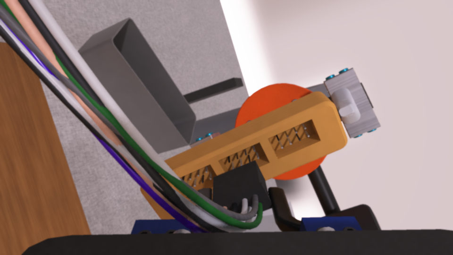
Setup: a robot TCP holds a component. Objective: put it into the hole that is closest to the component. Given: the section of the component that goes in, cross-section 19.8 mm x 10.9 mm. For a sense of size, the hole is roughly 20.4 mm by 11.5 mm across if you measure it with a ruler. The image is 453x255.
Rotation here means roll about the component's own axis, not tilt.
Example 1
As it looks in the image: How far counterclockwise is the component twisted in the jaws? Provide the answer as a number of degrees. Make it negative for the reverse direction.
25

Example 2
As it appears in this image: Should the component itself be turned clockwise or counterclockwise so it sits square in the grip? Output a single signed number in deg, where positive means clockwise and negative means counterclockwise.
25

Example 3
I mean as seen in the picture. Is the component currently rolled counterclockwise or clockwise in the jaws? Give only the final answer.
counterclockwise

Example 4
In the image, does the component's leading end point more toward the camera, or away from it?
away
